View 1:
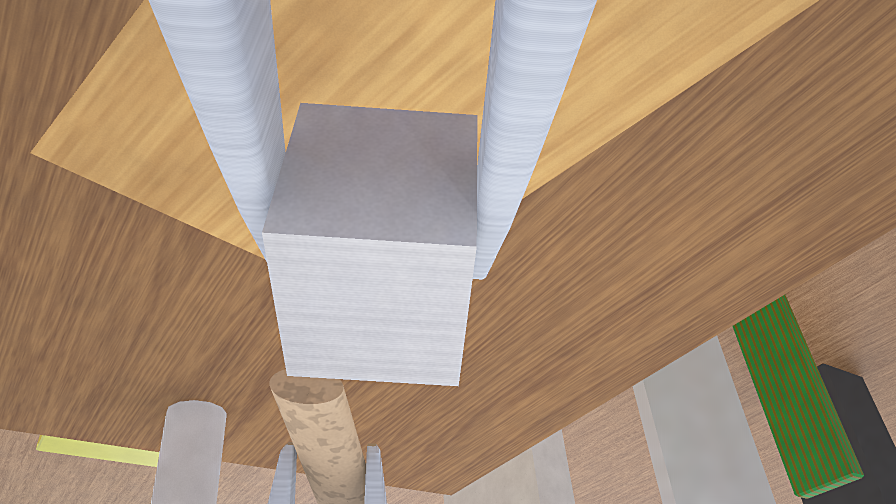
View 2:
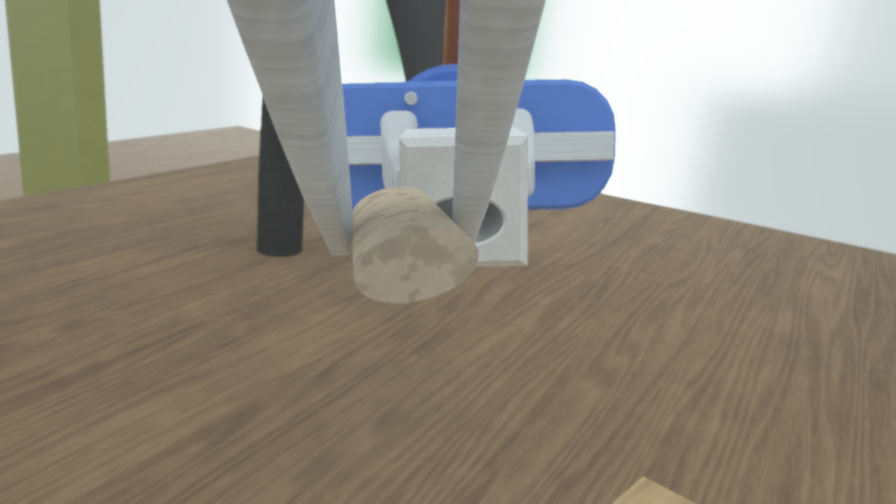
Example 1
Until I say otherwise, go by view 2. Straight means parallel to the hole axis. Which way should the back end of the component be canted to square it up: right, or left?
It should be canted left.

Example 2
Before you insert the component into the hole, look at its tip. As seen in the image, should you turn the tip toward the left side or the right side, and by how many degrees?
The right side, 8 degrees

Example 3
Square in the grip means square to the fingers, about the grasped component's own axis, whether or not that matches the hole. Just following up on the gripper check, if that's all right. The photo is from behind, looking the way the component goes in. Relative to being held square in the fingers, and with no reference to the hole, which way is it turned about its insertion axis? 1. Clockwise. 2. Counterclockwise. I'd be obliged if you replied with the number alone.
2

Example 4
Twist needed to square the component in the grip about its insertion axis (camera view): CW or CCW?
CW

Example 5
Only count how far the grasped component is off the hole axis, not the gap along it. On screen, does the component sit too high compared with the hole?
Yes

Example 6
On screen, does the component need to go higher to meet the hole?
No

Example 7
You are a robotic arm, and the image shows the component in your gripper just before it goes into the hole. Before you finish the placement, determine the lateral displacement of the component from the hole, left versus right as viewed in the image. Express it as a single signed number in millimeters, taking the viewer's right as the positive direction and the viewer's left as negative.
-15 mm

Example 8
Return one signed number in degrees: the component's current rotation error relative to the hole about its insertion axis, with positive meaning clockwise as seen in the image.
-12

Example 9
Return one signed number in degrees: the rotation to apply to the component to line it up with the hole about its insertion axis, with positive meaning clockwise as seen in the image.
12

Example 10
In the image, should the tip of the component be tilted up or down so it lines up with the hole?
up

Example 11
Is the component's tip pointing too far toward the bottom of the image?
Yes
